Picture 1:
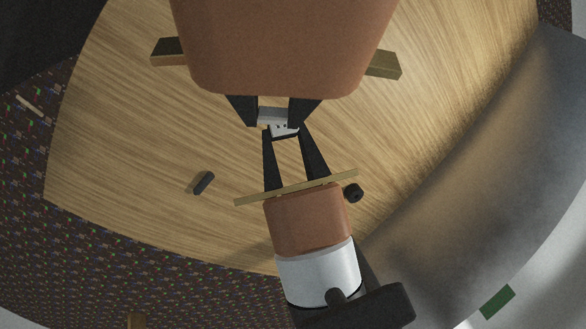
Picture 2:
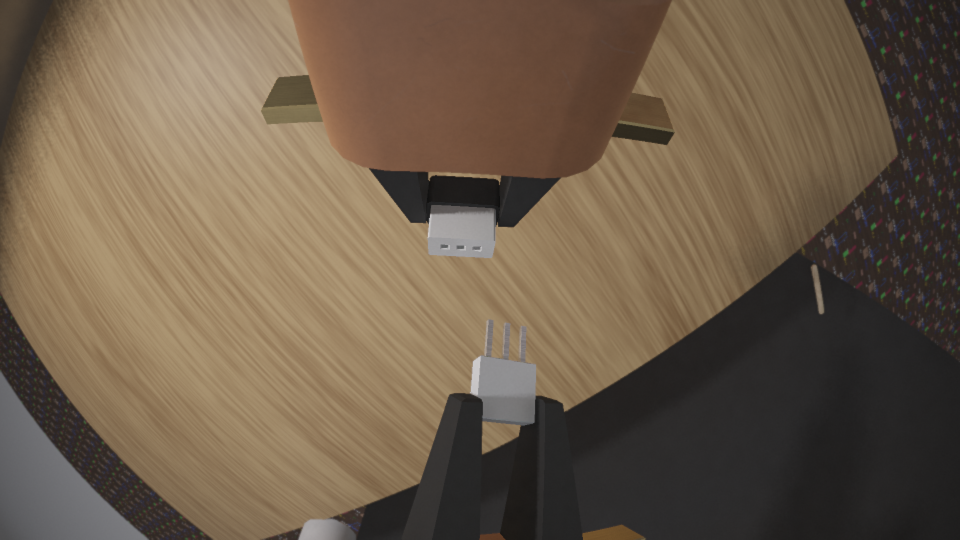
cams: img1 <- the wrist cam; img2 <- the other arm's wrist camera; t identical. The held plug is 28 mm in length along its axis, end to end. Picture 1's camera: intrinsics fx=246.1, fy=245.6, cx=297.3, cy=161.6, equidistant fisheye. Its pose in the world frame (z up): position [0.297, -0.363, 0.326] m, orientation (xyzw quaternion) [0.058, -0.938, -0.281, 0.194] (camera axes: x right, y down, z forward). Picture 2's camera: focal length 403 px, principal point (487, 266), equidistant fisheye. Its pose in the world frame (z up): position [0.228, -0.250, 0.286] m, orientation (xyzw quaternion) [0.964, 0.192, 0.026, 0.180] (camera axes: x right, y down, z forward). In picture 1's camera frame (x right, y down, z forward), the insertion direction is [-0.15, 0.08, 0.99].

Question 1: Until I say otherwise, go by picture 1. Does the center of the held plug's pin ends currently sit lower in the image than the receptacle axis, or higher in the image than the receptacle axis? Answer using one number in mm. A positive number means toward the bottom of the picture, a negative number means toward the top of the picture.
5
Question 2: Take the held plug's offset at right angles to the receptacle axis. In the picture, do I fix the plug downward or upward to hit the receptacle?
Fix it upward in the picture.
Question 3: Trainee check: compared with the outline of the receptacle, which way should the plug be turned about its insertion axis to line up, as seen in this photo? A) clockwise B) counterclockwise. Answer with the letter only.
B
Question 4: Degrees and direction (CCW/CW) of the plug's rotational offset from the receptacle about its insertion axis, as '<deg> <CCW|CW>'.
15 CW
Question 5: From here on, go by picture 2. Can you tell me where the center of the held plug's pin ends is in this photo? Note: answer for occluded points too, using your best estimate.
(506, 323)
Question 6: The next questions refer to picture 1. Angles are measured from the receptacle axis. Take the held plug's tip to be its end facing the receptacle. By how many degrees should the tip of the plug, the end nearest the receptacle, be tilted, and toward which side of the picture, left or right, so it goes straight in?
4° to the right
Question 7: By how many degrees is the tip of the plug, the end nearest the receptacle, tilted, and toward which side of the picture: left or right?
4° to the left
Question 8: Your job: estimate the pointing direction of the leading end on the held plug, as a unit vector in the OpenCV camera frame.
[-0.21, 0.08, 0.97]
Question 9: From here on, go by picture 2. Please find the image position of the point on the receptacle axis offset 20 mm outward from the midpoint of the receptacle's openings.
(458, 306)
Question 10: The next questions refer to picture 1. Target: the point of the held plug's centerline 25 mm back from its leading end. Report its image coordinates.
(272, 113)
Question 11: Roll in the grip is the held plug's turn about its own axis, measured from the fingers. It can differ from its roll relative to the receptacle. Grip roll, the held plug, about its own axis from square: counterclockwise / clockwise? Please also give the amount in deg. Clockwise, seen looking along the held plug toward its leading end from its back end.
0°
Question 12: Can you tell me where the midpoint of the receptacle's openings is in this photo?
(284, 125)
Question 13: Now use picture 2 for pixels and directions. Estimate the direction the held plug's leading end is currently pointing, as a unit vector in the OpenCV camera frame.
[0.07, -0.87, 0.50]
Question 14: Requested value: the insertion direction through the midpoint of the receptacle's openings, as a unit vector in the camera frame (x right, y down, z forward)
[0.00, -0.88, 0.48]
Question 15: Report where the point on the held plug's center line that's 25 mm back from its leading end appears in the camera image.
(502, 410)
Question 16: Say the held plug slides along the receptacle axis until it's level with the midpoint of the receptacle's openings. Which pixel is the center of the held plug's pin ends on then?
(505, 246)
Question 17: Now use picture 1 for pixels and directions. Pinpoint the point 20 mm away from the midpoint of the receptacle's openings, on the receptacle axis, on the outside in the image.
(287, 118)
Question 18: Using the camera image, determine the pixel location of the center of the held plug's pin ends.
(268, 123)
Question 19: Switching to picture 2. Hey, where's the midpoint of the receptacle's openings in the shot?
(461, 247)
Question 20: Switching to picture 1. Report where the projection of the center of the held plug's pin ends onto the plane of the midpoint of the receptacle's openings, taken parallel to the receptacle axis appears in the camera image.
(267, 131)
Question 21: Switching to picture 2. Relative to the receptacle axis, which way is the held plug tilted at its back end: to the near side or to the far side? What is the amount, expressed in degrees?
near side, 1°
